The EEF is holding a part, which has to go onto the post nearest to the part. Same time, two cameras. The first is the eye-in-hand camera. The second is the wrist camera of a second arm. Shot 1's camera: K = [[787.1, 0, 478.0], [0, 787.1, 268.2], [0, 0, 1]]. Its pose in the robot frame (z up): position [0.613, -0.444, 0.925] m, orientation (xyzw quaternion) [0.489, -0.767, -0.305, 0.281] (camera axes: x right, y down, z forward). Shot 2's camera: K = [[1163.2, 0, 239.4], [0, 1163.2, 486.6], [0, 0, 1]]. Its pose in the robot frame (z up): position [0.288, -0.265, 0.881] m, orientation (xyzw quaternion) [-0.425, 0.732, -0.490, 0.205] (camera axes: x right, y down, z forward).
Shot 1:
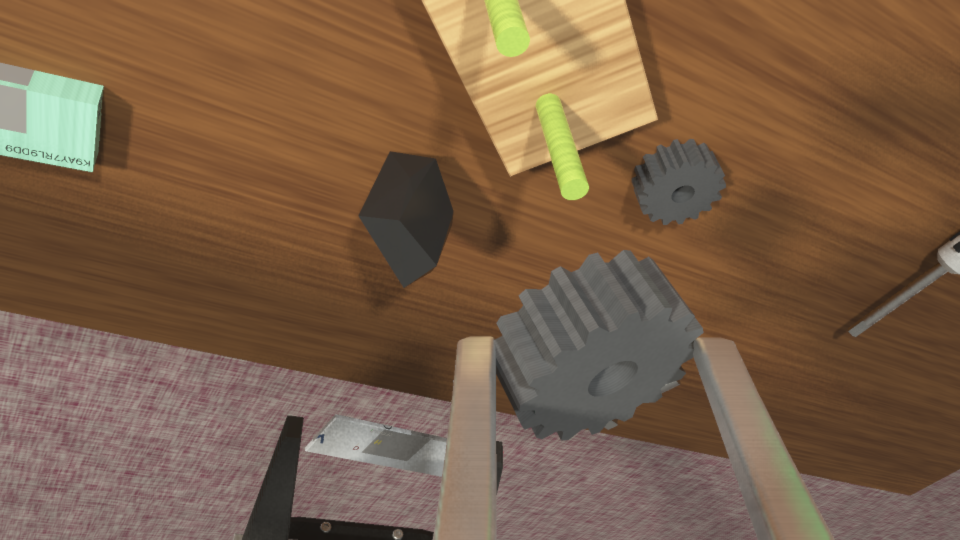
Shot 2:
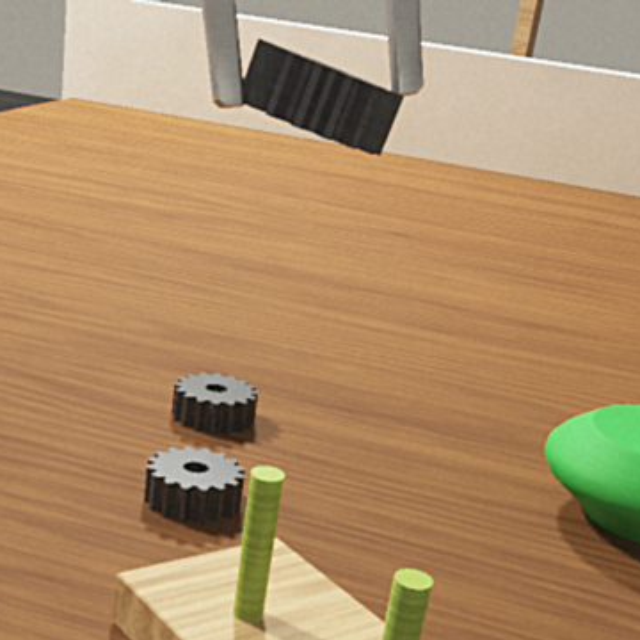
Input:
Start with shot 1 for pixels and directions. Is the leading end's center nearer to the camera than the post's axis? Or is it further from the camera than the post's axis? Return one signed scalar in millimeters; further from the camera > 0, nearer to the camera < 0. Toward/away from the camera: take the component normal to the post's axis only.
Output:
1.2
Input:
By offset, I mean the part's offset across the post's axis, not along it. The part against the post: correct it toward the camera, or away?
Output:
toward the camera
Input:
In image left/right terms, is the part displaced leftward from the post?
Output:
Yes
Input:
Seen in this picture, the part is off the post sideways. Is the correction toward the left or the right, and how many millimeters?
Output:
Toward the right, 2.8 mm
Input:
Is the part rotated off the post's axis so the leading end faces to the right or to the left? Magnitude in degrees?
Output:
14° left
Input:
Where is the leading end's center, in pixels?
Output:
(577, 320)
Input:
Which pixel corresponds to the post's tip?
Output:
(513, 41)
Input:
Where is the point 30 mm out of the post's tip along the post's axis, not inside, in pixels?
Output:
(534, 116)
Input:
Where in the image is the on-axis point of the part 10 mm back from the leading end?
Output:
(603, 363)
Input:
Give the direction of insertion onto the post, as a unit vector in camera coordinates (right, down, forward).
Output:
[-0.13, -0.74, 0.66]
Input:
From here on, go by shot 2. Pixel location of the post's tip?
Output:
(267, 473)
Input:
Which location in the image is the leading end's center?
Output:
(308, 126)
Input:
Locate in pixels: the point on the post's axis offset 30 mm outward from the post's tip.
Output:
(283, 363)
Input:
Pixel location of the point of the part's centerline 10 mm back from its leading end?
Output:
(325, 82)
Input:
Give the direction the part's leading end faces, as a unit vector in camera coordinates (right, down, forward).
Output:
[-0.35, 0.87, 0.35]
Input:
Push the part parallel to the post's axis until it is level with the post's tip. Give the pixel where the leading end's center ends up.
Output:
(260, 476)
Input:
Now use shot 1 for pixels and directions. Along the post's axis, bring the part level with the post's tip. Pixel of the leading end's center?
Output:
(503, 49)
